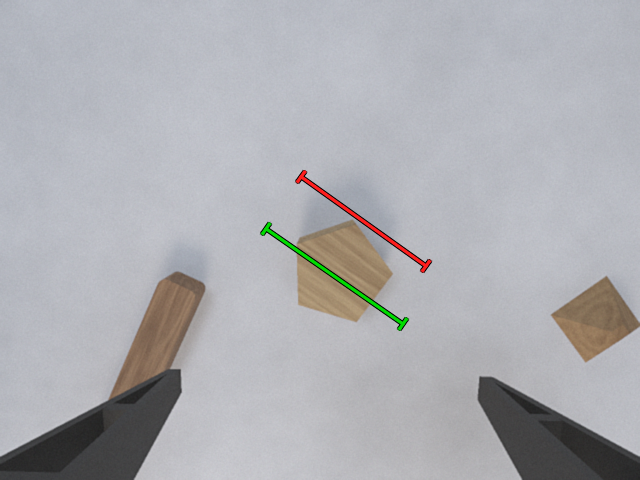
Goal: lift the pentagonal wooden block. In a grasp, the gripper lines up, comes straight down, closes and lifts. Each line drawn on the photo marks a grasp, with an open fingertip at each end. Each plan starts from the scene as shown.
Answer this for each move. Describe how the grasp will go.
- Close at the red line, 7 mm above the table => A finger catches its edge, and pushes it aside.
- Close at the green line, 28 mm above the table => The fingers miss it, and close on air.
